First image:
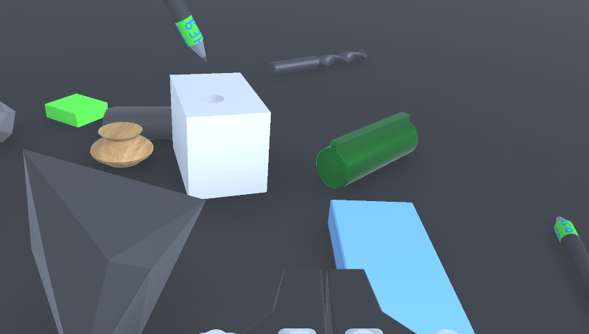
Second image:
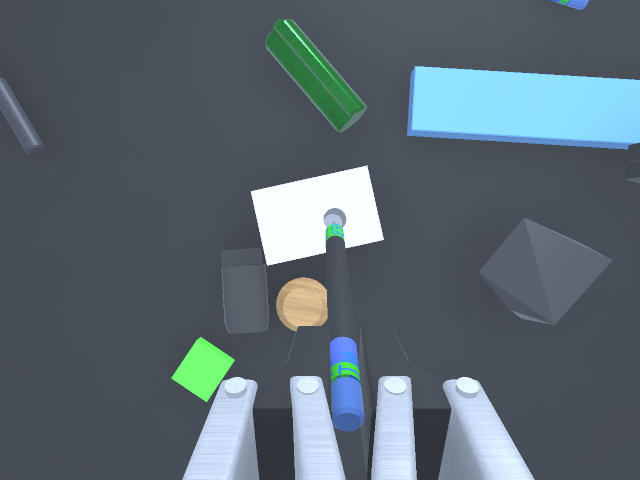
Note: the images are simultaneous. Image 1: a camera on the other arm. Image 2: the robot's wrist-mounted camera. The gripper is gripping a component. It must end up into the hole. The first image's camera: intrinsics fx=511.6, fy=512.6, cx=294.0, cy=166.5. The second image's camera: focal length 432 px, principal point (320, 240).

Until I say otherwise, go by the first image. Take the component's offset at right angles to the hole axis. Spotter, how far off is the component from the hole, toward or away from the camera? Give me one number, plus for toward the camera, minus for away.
-1.2 mm
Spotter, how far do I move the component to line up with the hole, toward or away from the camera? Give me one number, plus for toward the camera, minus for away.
+1.2 mm
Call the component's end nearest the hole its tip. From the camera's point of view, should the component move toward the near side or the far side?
Toward the near side.
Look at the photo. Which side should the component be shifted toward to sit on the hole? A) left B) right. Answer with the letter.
B
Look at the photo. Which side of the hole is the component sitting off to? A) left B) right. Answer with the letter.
A
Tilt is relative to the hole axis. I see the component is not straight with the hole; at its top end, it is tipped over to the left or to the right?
It is tipped to the left.
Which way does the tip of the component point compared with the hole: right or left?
Right
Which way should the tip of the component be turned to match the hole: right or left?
Left
